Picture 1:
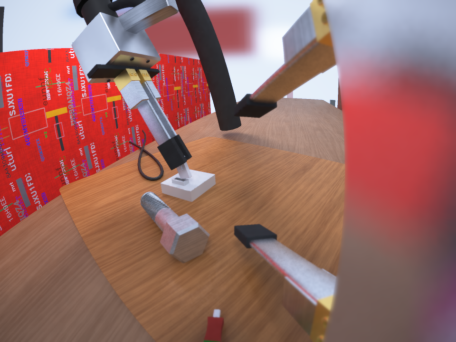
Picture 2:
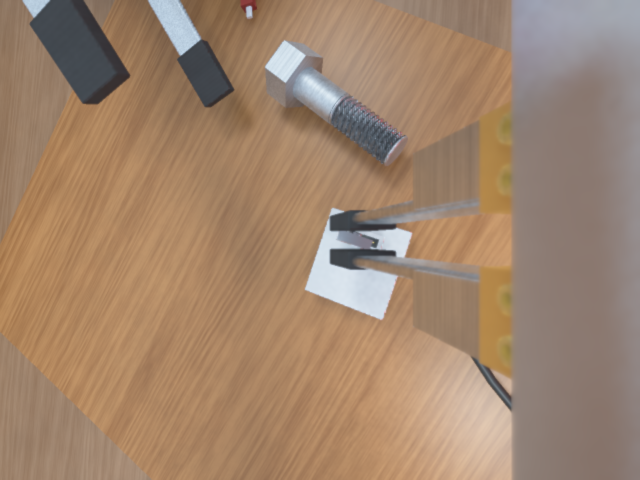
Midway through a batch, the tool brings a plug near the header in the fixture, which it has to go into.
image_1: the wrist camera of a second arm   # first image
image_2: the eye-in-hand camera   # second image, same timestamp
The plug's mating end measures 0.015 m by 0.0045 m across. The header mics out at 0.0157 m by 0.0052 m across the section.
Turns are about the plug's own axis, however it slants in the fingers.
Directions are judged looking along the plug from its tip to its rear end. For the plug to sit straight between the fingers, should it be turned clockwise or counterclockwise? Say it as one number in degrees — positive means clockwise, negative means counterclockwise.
19.1
